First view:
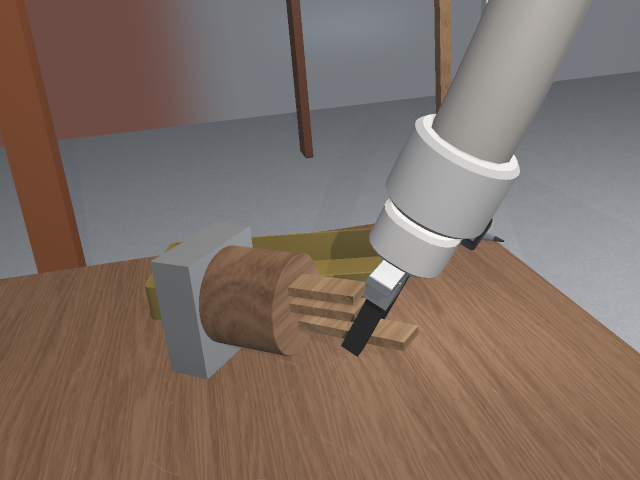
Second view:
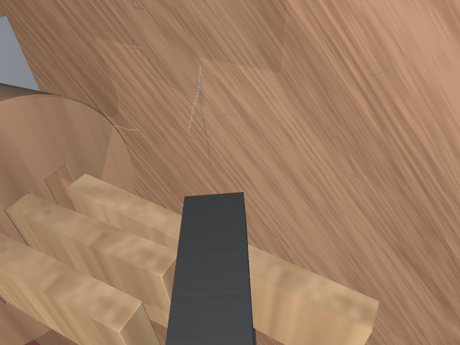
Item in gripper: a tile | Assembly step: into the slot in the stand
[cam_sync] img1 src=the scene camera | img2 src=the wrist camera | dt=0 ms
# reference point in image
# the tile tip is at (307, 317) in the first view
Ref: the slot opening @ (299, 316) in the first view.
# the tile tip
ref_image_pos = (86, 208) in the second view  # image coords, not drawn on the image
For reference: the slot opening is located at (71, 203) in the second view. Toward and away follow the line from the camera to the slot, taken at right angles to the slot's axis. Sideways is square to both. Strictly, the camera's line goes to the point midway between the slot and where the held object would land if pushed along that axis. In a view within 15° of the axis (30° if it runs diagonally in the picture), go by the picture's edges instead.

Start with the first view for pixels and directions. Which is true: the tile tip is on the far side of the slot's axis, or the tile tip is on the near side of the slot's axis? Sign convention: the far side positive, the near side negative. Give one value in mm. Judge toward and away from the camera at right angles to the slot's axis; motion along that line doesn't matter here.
-0.1
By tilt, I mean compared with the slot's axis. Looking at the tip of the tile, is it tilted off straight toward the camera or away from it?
Away
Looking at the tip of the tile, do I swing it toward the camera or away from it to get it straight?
Toward
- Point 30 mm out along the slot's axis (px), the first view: (340, 322)
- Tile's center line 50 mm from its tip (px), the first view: (374, 330)
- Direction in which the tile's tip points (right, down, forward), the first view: [-0.85, -0.11, 0.52]
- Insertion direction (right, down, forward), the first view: [-0.90, -0.09, 0.43]
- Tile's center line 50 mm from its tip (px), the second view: (249, 287)
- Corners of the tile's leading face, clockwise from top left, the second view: (66, 187), (84, 173), (104, 226), (88, 241)
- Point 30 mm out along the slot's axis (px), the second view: (156, 235)
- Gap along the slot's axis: 5.9 mm
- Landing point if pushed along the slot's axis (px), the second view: (71, 203)
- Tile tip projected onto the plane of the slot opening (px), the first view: (299, 316)
